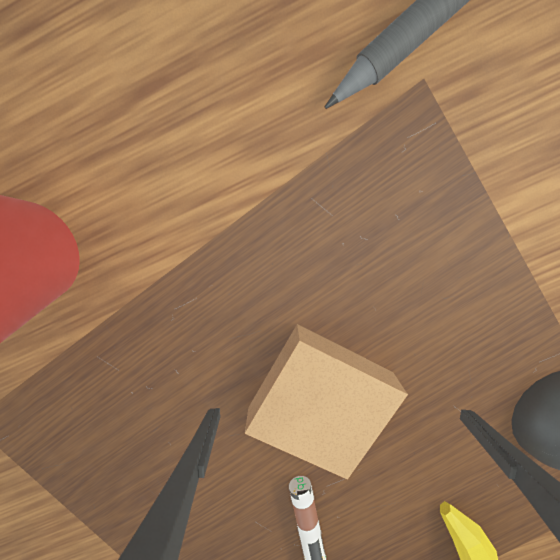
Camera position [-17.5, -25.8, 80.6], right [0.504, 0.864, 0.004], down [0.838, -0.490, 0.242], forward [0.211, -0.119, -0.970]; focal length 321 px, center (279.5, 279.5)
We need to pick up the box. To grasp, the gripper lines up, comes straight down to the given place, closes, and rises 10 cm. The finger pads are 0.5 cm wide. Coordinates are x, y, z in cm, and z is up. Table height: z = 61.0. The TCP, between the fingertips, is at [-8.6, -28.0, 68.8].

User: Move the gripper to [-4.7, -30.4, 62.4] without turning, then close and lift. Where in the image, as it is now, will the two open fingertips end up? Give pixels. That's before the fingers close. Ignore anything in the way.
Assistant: [239, 410] and [394, 411]

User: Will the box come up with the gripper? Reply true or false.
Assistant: true

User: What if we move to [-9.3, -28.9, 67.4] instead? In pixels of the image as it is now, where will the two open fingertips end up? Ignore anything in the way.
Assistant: [201, 389] and [419, 390]

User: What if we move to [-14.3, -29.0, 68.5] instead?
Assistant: [124, 311] and [379, 313]
